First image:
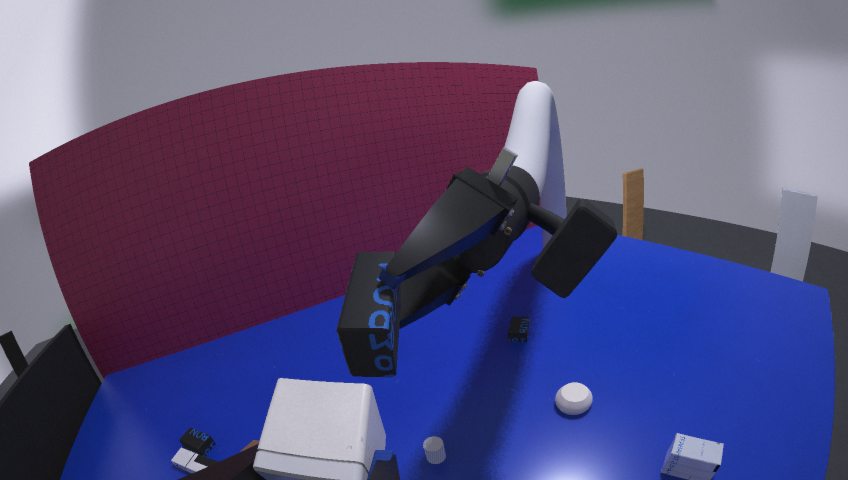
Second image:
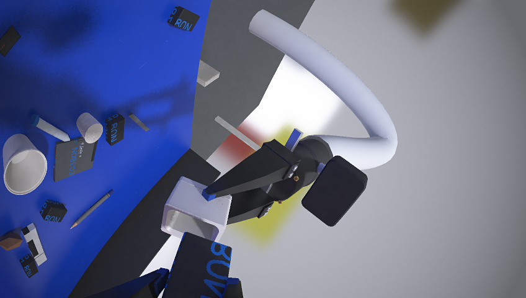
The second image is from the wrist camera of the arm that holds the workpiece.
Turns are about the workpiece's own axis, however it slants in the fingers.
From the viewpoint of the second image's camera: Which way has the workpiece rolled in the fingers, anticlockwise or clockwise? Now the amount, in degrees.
Clockwise, 24°
